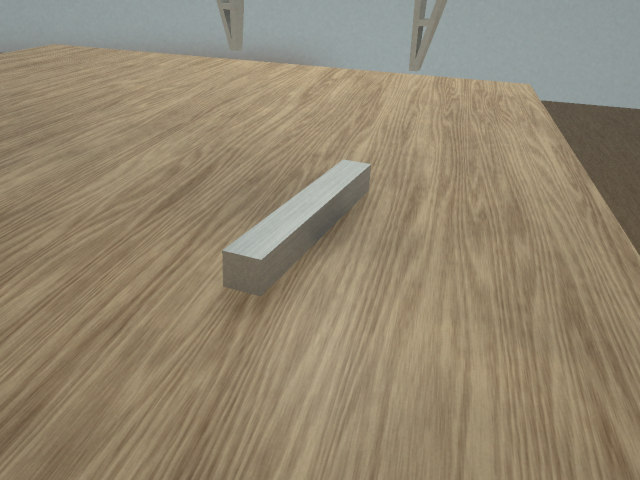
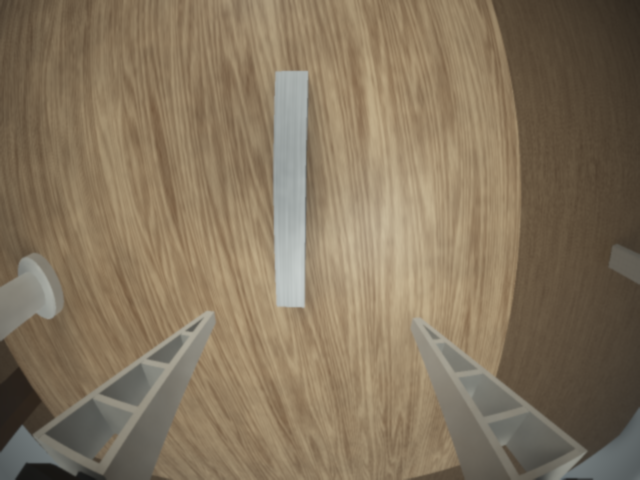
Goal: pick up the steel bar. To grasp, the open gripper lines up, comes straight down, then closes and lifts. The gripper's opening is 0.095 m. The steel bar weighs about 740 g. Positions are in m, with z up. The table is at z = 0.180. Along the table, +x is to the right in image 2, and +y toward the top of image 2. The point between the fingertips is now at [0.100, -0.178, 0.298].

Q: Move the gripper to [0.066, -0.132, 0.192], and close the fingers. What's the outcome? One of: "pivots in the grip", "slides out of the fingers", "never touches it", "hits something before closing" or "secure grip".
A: secure grip

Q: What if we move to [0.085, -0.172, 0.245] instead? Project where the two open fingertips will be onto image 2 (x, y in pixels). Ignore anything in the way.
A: [219, 265] and [367, 270]

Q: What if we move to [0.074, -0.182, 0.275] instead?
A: [186, 299] and [353, 308]
